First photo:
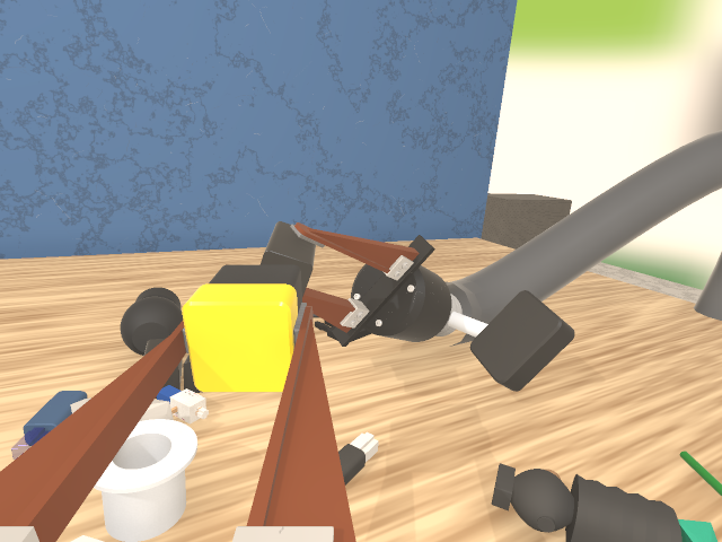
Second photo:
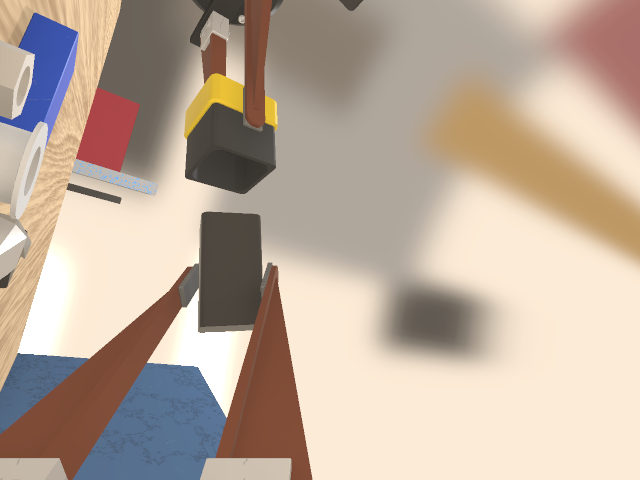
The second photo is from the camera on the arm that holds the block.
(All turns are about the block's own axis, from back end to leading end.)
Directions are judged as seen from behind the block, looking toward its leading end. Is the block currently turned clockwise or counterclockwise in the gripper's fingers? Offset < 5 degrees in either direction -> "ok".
Clockwise

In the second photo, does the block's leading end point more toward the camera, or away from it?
Away

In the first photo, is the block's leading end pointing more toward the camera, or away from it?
Toward

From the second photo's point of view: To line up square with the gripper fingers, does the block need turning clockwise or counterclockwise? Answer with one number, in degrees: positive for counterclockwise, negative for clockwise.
20

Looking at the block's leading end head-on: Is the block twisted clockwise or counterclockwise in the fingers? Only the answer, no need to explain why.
Counterclockwise

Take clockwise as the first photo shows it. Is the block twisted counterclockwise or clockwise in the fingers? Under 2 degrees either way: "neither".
Counterclockwise
